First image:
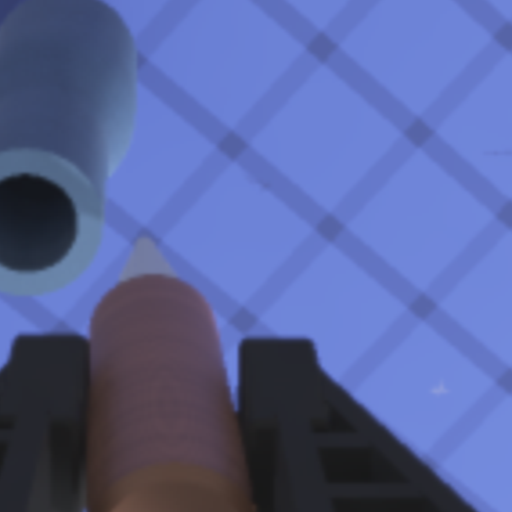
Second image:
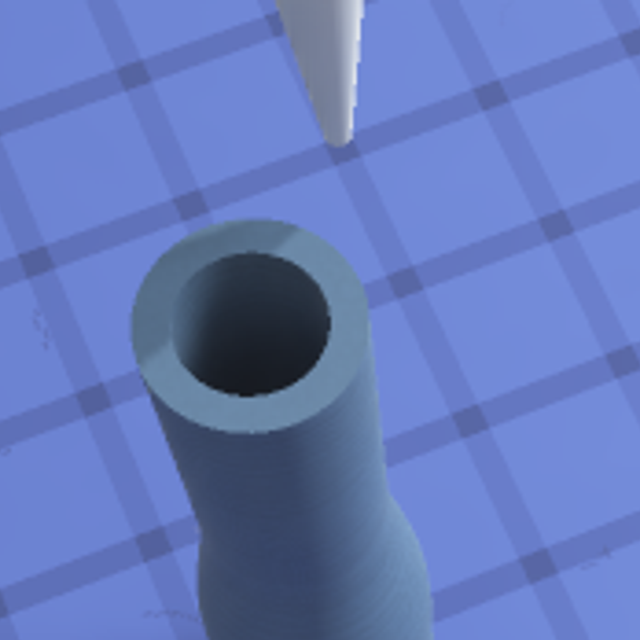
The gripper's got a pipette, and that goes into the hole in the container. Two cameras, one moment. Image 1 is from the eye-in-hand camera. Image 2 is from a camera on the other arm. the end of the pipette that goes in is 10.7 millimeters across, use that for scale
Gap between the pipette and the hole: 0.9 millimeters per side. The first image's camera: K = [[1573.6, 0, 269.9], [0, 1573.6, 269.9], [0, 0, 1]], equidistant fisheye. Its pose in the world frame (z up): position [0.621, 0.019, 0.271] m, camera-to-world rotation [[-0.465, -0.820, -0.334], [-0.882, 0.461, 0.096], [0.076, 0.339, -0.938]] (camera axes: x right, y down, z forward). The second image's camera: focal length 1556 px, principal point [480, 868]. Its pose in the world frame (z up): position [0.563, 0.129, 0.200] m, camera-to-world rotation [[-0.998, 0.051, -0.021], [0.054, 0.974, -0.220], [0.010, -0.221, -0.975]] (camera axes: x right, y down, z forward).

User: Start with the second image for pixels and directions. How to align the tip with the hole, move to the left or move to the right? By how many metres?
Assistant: 0.0091 m left

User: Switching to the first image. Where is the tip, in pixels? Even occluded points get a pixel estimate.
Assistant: [144, 245]

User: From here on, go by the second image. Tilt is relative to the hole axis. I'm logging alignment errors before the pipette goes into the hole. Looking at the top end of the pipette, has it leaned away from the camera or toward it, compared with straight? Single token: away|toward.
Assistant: away

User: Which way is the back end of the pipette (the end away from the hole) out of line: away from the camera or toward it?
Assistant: Away from the camera

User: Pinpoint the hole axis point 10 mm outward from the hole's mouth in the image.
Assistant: [231, 245]

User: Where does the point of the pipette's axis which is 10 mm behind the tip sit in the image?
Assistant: [324, 32]

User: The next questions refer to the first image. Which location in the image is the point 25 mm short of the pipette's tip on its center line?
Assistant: [151, 317]

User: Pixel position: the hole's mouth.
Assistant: [26, 223]

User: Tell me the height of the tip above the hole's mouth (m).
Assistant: 0.0058

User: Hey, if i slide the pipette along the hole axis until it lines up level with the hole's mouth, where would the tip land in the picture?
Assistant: [144, 229]

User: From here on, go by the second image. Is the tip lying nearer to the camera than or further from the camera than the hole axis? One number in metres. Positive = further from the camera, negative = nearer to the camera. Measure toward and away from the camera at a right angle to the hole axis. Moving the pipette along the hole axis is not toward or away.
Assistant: 0.0110

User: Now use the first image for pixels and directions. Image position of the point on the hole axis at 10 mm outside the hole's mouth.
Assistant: [20, 250]

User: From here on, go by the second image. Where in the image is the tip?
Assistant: [337, 134]

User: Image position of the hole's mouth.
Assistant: [250, 323]

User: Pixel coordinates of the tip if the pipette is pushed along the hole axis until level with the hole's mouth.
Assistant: [343, 184]

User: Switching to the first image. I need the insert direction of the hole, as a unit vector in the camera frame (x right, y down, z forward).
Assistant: [-0.08, -0.34, 0.94]

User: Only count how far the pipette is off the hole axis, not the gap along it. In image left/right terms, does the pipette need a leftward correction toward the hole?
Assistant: Yes

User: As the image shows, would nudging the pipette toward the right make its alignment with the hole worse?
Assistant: Yes
